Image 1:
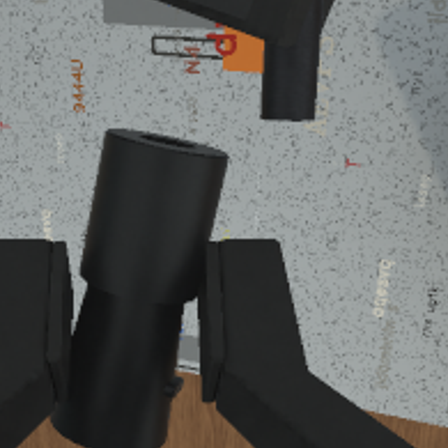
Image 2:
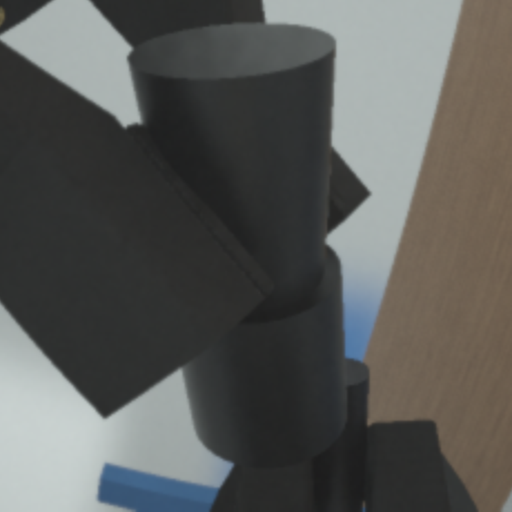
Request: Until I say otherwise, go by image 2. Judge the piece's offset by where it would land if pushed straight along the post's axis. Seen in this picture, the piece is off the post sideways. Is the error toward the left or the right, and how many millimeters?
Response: Toward the left, 8 mm
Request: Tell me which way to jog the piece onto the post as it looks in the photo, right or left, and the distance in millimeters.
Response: Right, 8 millimeters
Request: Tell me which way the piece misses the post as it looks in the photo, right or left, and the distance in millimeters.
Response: Left, 8 millimeters
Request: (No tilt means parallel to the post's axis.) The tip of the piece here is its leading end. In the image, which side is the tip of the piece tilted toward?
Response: Right
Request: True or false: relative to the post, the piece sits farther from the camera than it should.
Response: False
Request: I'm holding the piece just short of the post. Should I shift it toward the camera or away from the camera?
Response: I should shift it away from the camera.
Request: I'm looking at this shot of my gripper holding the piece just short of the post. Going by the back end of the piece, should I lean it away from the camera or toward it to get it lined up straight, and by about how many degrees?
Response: Away from the camera, 10°
